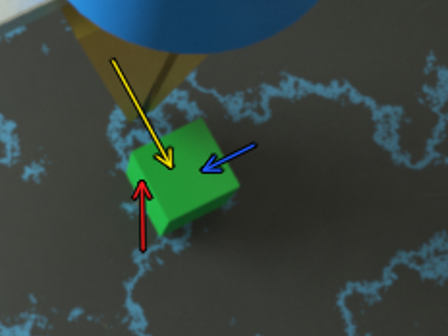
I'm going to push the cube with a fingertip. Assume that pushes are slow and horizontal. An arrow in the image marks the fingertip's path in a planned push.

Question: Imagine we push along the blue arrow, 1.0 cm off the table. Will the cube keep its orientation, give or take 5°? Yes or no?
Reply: Yes
